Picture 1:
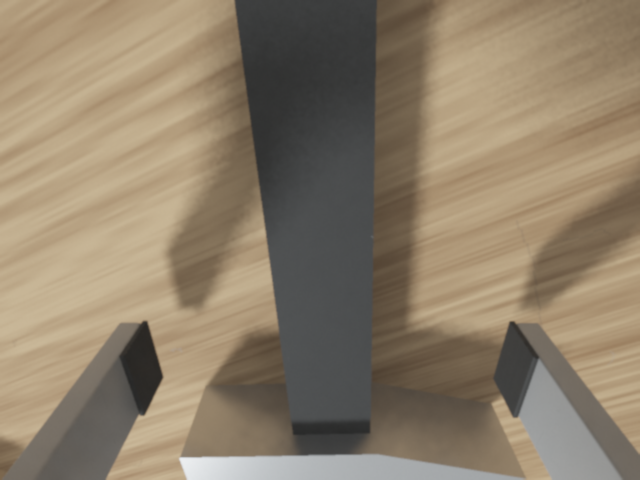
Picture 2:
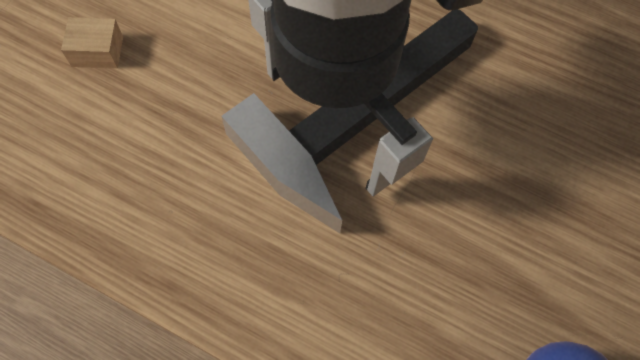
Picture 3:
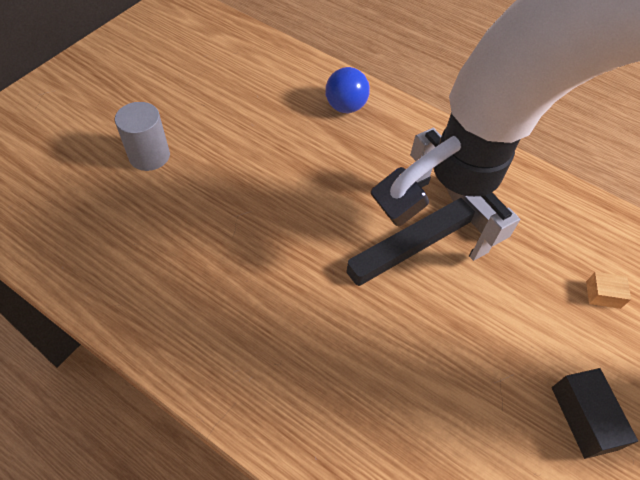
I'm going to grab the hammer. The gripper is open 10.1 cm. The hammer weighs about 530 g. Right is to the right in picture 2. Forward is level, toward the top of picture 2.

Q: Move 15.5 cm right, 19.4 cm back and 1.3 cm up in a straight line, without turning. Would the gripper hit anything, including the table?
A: Yes.
